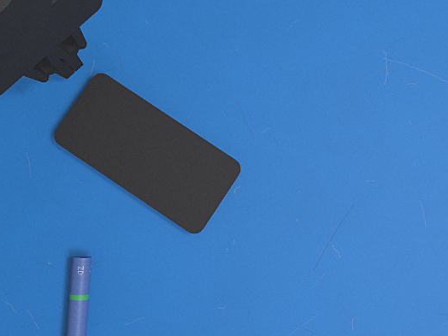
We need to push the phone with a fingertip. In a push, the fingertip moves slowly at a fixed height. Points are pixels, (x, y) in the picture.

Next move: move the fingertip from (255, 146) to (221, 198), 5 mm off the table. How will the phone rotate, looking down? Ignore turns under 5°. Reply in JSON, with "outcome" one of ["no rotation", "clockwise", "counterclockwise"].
{"outcome": "clockwise"}
